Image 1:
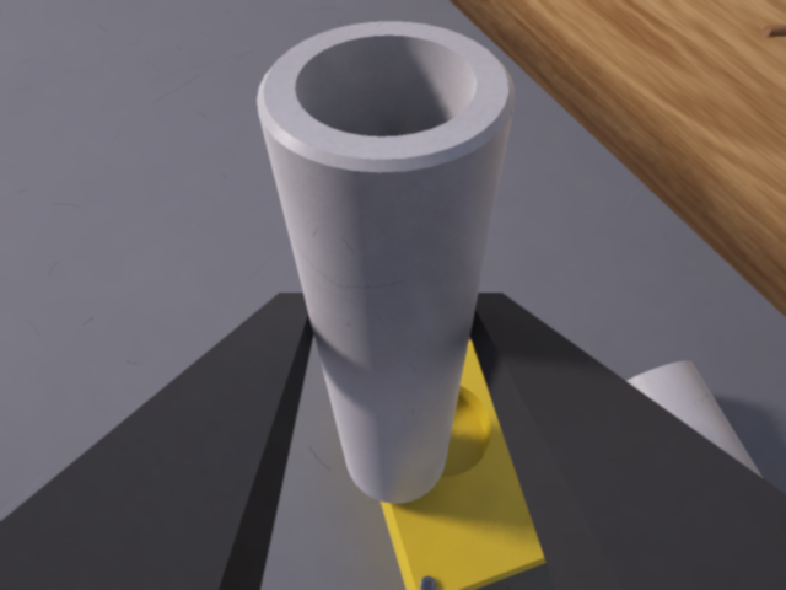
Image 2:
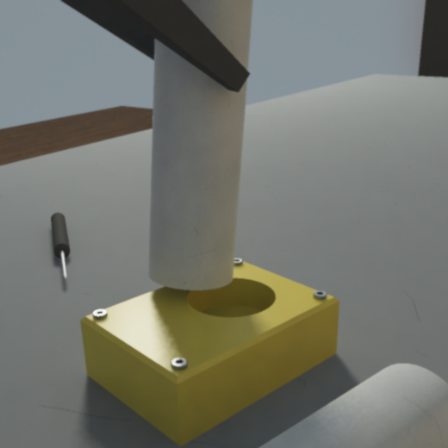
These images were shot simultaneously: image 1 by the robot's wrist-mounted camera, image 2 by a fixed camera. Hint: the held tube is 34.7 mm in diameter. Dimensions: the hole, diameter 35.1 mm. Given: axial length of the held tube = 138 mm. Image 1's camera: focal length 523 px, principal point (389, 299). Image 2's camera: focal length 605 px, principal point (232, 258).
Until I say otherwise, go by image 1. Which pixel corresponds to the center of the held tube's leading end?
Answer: (395, 451)

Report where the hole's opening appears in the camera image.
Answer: (442, 426)

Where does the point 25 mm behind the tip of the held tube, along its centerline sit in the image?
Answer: (394, 422)

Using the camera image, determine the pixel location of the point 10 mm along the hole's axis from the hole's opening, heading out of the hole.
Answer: (445, 418)

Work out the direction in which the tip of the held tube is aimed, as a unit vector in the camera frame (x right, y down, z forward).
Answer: [0.02, 0.59, 0.80]

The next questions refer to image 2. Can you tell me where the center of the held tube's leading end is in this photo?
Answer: (190, 275)

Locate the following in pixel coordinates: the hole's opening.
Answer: (231, 296)

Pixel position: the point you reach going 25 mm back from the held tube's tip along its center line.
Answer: (193, 215)

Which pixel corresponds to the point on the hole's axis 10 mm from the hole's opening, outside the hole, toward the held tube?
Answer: (231, 273)

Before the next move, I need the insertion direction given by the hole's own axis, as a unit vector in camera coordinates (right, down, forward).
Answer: [0.02, 0.92, 0.39]

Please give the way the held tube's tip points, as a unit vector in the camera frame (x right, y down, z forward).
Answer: [-0.07, 0.95, 0.30]

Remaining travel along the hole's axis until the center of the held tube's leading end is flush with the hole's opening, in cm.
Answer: 0.43 cm

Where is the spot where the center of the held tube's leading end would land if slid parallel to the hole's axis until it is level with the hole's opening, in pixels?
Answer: (191, 284)

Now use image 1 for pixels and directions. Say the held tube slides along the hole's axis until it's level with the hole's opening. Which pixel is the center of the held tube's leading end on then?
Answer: (395, 454)

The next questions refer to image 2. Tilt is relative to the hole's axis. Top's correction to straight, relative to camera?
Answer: 5° toward the camera.

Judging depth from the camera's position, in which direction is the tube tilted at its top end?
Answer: Away from the camera's position

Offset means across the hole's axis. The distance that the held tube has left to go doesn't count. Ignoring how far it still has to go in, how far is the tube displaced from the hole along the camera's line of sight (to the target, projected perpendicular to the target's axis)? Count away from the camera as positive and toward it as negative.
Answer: +12.0 mm

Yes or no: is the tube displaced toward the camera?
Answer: No

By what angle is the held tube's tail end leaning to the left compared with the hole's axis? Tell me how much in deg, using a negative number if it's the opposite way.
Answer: -5

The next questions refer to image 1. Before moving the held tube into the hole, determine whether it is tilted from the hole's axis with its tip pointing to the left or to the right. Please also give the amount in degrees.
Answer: 4° right

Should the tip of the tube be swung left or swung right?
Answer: It should be swung left.
